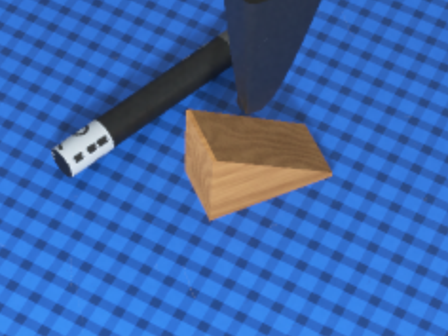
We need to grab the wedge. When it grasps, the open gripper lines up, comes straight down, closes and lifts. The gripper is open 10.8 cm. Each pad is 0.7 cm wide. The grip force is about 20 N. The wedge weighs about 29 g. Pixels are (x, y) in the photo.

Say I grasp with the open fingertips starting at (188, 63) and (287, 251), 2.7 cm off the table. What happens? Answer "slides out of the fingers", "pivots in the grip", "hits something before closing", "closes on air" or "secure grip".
secure grip
